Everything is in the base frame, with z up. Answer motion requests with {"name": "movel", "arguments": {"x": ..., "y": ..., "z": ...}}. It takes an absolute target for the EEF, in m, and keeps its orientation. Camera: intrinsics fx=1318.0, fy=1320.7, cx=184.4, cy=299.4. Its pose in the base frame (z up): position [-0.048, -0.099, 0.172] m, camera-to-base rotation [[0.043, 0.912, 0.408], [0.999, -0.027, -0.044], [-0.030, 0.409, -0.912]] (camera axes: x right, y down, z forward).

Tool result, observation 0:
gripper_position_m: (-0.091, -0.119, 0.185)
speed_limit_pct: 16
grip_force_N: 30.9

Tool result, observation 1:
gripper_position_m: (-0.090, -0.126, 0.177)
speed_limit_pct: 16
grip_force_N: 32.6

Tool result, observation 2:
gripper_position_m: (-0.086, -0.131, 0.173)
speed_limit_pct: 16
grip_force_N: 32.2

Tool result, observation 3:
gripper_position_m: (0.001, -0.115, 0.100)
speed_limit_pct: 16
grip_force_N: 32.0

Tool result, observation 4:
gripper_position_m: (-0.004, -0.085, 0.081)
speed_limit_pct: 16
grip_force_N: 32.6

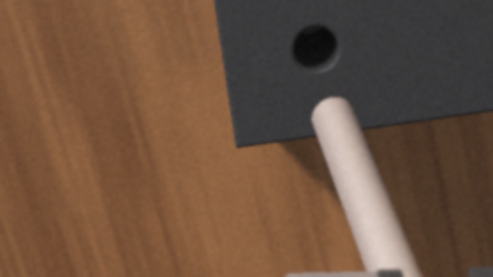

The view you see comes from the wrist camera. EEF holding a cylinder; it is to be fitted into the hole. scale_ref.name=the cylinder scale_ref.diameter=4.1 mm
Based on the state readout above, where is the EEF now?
(-0.004, -0.085, 0.081)

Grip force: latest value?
32.6 N

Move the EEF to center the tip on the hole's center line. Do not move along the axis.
{"name": "movel", "arguments": {"x": -0.004, "y": -0.085, "z": 0.081}}

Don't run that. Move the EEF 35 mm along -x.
{"name": "movel", "arguments": {"x": -0.039, "y": -0.085, "z": 0.081}}
